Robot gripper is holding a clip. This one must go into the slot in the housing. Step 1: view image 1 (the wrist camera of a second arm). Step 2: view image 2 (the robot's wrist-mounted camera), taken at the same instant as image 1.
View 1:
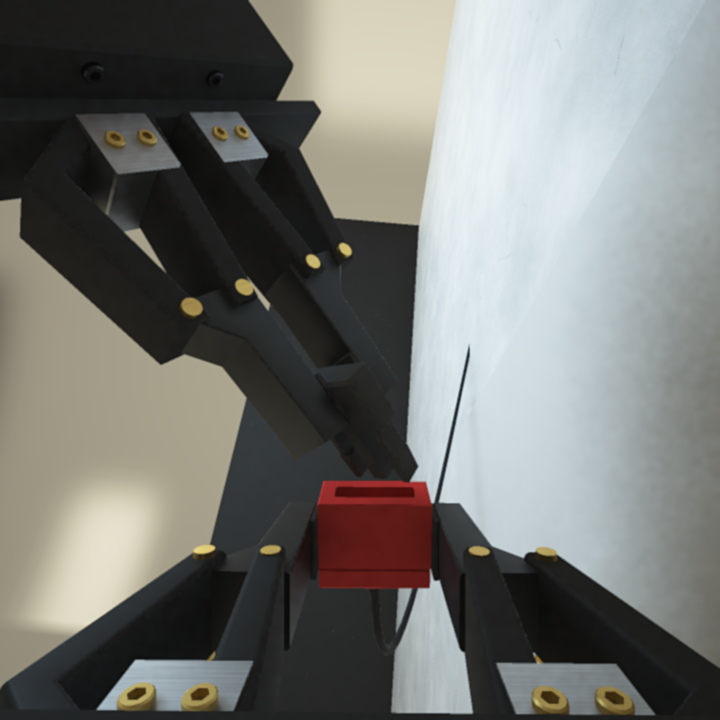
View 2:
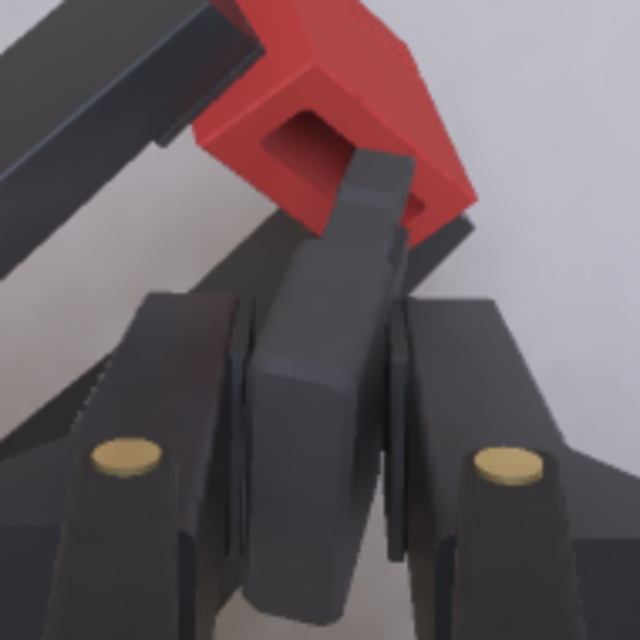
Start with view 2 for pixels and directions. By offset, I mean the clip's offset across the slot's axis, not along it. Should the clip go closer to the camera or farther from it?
Closer
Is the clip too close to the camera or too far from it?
Too far
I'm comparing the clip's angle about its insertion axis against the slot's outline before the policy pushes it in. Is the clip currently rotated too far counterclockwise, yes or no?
No.
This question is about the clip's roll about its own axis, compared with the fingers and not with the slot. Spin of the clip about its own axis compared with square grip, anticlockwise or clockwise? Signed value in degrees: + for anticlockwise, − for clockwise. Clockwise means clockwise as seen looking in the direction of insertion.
-1.5
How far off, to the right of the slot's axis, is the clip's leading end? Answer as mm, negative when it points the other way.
1.1
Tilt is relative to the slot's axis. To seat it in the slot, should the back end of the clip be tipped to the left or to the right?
right
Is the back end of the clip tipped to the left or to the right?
left
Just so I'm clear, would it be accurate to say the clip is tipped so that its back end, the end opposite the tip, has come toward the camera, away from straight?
Yes
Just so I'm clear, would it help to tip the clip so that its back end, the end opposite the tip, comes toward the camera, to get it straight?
No
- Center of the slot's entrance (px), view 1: (374, 491)
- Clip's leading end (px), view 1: (386, 471)
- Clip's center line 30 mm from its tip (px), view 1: (337, 397)
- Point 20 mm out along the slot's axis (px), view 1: (374, 430)
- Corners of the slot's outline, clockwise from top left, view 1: (335, 486), (413, 487), (415, 497), (333, 497)
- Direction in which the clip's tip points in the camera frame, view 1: [0.47, 0.79, 0.38]
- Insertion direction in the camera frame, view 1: [0.00, 0.98, 0.18]
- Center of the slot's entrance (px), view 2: (345, 176)
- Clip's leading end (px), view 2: (379, 238)
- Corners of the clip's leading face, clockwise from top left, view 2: (355, 146), (415, 156), (403, 326), (345, 315)
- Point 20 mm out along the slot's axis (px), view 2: (400, 323)
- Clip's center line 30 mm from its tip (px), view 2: (315, 434)
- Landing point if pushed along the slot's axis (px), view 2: (361, 191)
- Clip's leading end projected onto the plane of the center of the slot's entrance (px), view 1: (386, 492)
